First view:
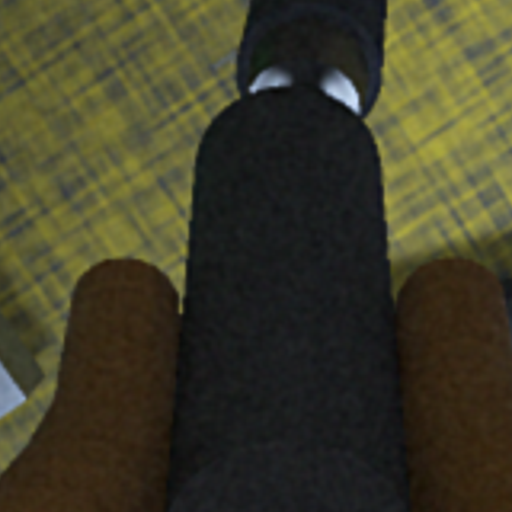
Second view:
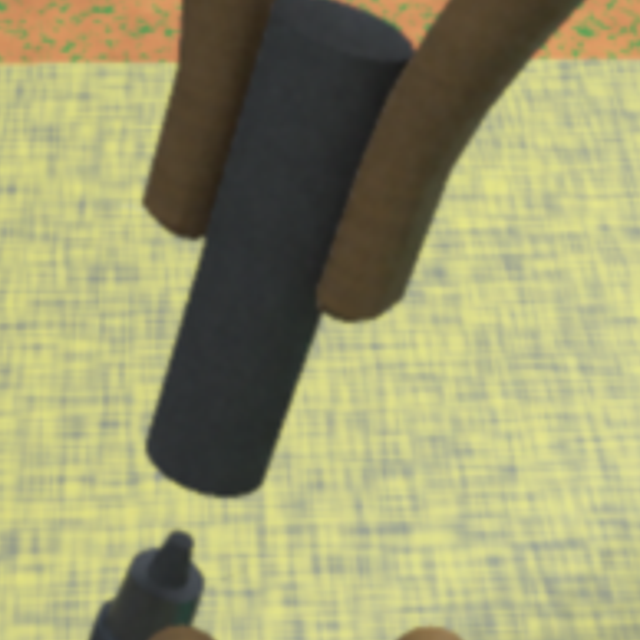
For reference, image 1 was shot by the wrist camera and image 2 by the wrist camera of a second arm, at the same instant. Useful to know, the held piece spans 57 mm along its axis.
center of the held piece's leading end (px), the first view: [288, 170]
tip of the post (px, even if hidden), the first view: [298, 138]
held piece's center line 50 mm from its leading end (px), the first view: [288, 489]
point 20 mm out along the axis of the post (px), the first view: [285, 226]
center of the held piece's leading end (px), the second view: [204, 462]
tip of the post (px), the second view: [181, 538]
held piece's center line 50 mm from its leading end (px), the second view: [325, 87]
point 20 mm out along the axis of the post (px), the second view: [227, 420]
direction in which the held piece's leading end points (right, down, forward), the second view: [-0.30, 0.73, 0.62]
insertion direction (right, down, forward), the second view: [-0.33, 0.68, 0.66]
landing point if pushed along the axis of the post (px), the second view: [172, 548]
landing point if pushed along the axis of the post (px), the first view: [297, 108]
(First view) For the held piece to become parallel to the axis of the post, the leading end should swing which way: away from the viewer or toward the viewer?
away
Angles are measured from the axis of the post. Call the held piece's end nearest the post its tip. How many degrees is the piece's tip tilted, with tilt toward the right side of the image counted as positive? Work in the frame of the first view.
-4°
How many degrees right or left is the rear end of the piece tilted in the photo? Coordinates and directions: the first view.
4° right.
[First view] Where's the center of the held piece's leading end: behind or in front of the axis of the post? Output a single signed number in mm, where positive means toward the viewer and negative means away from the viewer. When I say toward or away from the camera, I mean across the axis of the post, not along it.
3
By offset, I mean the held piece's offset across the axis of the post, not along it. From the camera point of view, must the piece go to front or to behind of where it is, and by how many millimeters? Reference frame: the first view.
To behind, 3 mm
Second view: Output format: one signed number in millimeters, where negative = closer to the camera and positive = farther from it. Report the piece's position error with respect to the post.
-3
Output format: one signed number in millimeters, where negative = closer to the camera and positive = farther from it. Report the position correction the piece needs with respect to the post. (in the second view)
3
